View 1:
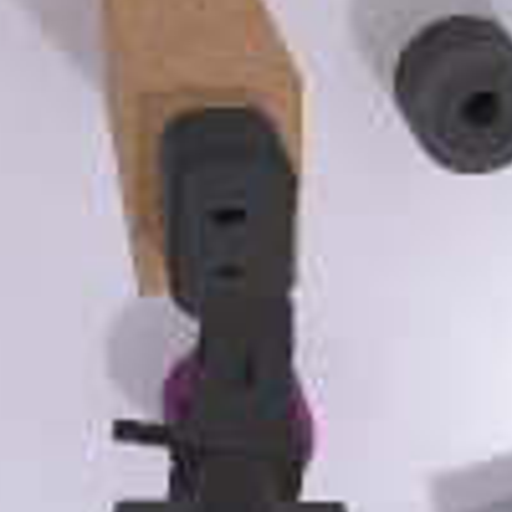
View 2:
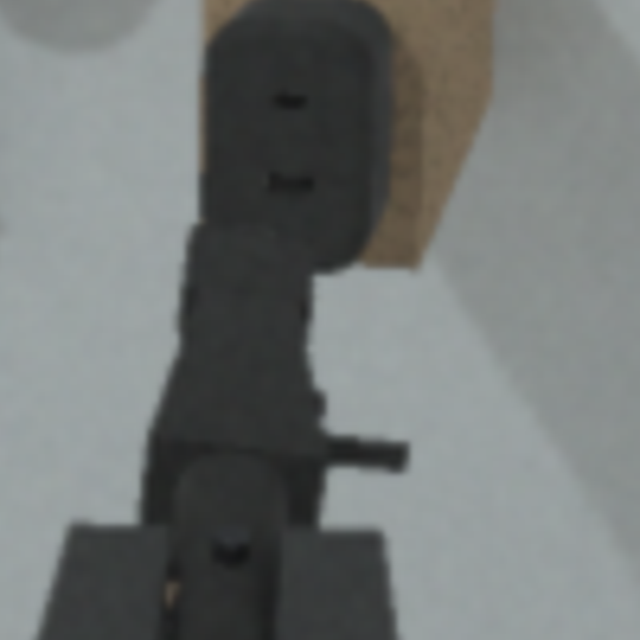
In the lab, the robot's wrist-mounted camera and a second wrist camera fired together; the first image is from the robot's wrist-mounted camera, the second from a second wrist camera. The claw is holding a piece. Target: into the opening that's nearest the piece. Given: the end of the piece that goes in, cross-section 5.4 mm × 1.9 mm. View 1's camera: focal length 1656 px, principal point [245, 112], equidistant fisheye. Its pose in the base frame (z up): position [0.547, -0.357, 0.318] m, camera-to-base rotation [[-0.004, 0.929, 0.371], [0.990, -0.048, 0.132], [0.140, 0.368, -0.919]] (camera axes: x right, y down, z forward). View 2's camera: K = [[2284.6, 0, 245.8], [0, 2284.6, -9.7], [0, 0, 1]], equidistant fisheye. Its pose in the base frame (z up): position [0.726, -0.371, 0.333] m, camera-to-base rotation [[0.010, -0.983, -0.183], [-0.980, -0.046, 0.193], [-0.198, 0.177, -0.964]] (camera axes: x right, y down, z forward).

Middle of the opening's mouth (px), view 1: [229, 217]
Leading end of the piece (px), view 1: [248, 296]
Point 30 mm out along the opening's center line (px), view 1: [258, 308]
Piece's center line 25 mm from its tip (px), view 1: [243, 370]
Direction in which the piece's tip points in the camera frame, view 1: [0.03, -0.28, 0.96]
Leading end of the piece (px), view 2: [251, 234]
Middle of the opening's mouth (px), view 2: [288, 184]
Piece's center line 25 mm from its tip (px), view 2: [243, 336]
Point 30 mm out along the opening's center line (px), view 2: [234, 261]
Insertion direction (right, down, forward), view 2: [0.20, -0.18, 0.96]
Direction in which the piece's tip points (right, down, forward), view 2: [0.03, -0.28, 0.96]
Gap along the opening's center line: 24.0 mm
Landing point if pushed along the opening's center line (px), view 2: [292, 175]
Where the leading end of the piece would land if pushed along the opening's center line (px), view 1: [227, 224]
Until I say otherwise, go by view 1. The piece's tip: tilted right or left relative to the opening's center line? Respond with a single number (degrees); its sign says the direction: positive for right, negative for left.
+8
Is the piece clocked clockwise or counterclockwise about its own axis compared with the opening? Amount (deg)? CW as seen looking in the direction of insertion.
Hard to tell from this view: somewhere between 24° clockwise and 8° counterclockwise. A closer look or another angle would help.
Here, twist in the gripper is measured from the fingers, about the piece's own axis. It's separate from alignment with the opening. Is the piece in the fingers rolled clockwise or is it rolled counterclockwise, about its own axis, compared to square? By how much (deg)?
Unclear from this view: probably between 10° clockwise and 22° counterclockwise. A closer look or another angle would help.
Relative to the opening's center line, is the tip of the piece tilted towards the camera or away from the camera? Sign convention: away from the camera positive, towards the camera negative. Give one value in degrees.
+8
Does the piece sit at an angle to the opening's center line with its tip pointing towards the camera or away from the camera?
Away
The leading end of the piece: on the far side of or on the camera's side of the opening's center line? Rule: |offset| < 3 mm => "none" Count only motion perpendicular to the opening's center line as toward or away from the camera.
none
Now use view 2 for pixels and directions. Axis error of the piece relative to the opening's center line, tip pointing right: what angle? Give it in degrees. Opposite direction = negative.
-10
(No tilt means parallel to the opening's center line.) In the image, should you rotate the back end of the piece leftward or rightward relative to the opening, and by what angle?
Leftward, 10°
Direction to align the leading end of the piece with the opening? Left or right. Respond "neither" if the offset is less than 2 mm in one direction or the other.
neither
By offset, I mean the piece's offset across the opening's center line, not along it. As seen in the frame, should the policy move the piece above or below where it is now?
Below
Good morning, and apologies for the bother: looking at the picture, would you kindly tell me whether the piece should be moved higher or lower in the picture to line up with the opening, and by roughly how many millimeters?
Lower, by 1.1 mm
